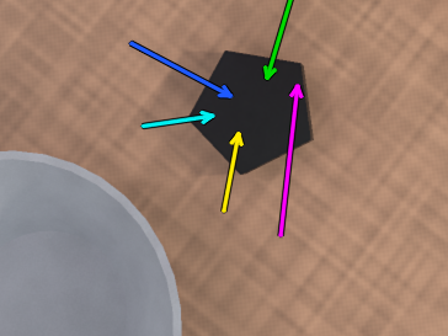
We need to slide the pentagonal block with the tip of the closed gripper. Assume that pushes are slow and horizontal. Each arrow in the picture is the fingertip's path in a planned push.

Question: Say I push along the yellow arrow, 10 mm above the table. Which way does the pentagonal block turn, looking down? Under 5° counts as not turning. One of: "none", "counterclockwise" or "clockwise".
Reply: none
